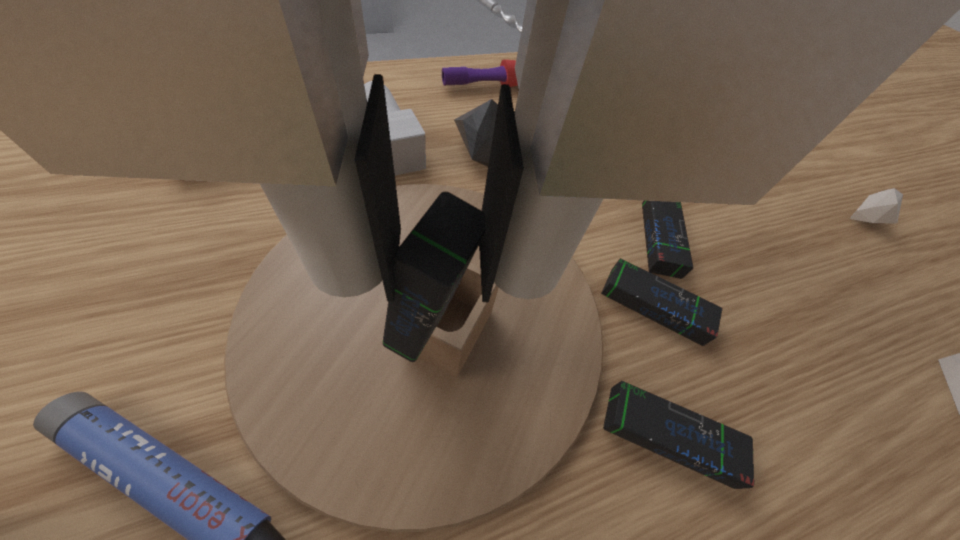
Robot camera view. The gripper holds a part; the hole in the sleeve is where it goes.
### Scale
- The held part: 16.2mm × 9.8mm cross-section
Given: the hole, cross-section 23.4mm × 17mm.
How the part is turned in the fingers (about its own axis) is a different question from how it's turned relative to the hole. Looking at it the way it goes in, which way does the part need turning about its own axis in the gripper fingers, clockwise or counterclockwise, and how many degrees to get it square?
28° counterclockwise
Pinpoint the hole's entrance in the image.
[450, 294]
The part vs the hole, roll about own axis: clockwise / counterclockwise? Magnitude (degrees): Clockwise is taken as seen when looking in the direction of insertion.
Counterclockwise, 1 deg
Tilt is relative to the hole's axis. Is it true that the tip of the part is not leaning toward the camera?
Yes
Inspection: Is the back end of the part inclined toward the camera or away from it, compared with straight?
The back end is inclined 6° toward the camera.
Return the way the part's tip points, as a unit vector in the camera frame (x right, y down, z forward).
[-0.27, 0.47, 0.84]
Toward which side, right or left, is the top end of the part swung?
right
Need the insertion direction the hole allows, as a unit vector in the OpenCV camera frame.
[-0.10, 0.55, 0.83]
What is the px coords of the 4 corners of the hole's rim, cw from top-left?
[444, 257], [490, 278], [456, 337], [407, 312]
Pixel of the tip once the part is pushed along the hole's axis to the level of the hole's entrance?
[415, 343]
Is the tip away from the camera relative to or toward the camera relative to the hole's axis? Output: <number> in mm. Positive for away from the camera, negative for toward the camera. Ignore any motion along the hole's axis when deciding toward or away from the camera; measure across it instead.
-16
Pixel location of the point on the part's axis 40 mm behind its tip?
[441, 250]
